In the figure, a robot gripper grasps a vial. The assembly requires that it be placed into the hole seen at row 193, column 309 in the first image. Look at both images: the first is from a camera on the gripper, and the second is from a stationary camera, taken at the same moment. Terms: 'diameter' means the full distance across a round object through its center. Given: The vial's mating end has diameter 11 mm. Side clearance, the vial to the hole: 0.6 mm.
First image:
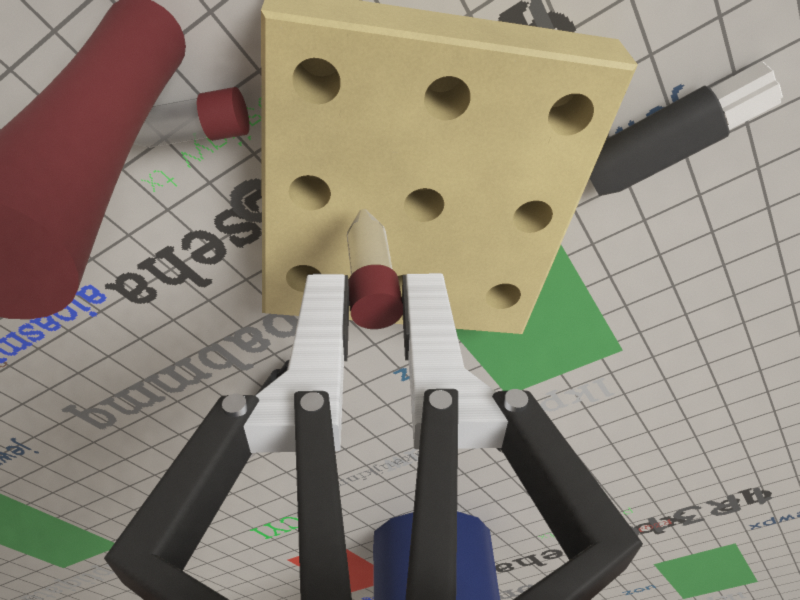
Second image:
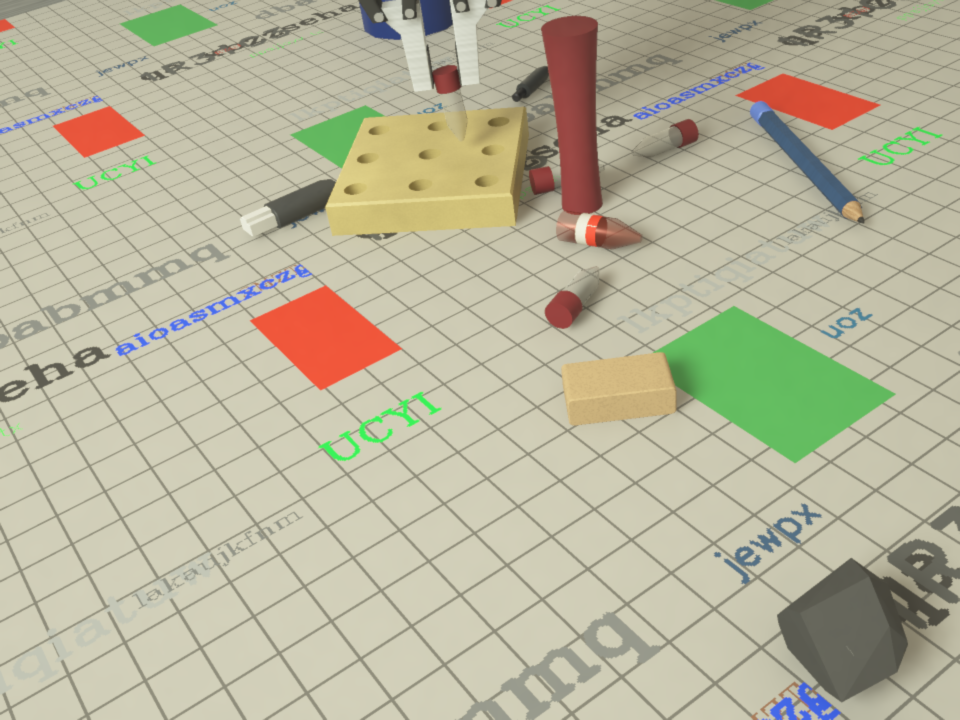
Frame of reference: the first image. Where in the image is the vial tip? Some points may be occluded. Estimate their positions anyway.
(363, 212)
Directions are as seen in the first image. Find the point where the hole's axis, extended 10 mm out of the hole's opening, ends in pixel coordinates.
(307, 213)
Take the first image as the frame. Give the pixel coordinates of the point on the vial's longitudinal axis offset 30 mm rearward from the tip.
(373, 286)
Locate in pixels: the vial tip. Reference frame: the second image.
(461, 140)
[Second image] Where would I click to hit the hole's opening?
(492, 149)
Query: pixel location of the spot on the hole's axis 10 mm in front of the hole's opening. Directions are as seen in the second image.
(490, 132)
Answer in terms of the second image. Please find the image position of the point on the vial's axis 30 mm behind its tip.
(448, 86)
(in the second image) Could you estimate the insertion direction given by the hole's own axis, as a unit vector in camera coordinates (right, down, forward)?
[0.12, 0.79, 0.60]
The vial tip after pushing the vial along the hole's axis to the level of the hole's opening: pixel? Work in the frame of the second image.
(463, 151)
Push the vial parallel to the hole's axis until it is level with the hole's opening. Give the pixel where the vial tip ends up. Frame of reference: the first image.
(363, 199)
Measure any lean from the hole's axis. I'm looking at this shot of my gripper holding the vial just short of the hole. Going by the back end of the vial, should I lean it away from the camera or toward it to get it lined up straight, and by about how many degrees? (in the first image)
Toward the camera, 2°
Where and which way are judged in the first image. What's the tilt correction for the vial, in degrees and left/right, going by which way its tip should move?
6° right
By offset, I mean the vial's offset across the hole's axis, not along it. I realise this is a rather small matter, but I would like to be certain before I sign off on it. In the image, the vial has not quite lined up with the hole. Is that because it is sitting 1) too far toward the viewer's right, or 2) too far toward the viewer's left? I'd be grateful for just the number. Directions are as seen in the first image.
1
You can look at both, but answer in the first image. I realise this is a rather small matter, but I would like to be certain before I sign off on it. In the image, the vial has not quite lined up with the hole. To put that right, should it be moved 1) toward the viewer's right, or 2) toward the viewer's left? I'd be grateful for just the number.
2
